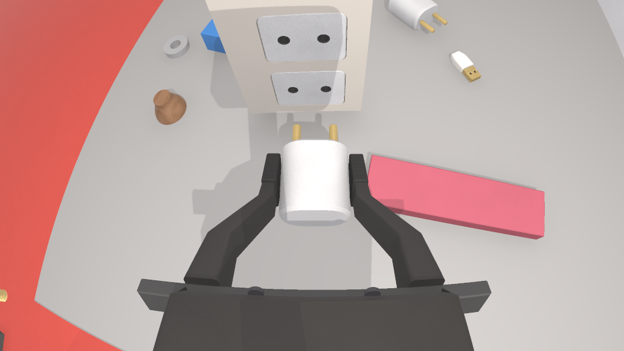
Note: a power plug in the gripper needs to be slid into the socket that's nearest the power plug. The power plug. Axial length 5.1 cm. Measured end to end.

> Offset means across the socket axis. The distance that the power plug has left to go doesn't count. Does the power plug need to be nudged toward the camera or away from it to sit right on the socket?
Away from it
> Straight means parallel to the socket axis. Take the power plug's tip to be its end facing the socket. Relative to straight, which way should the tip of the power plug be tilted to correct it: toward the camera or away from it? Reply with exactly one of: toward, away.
toward
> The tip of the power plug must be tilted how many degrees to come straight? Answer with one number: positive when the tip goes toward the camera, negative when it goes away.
+4°
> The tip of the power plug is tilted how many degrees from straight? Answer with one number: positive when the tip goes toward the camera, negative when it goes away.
-4°
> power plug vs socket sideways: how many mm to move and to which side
3.4 mm, left
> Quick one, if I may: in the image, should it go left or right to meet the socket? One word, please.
left
